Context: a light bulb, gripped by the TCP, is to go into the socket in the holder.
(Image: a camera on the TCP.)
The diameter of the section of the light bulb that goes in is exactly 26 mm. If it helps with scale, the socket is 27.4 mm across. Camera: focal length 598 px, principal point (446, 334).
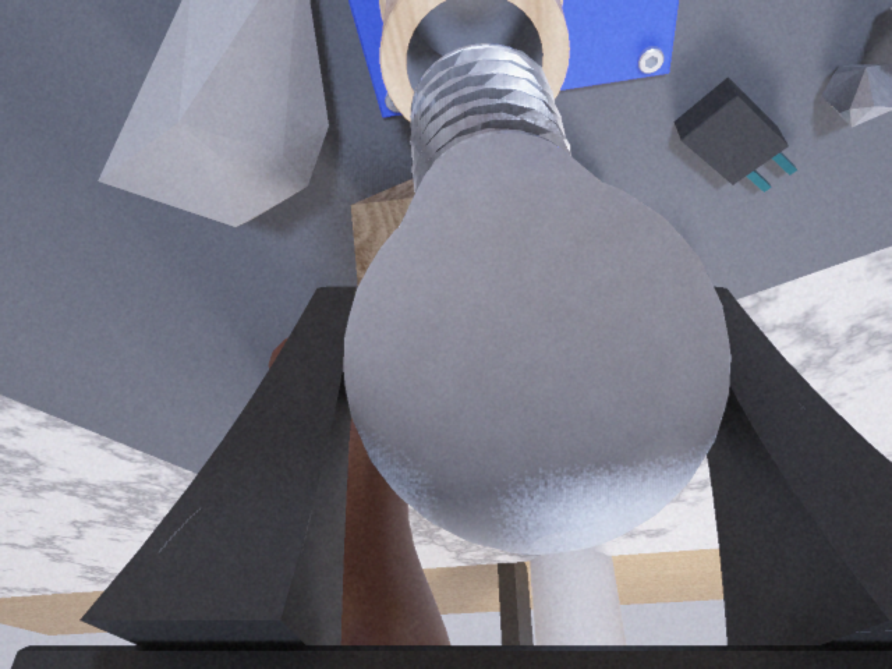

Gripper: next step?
Swing the light bulb's rear end 4.5° left, pivoting on its leading end. Move the light bulb 0.5 mm left and 1.6 mm away from the camera. Then guide it straight in.
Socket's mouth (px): (474, 65)
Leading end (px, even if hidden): (479, 109)
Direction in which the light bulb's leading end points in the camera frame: [-0.08, -0.80, 0.60]
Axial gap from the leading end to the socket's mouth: 18.0 mm
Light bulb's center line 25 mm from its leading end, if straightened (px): (485, 202)
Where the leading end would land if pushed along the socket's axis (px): (476, 57)
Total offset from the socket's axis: 1.7 mm
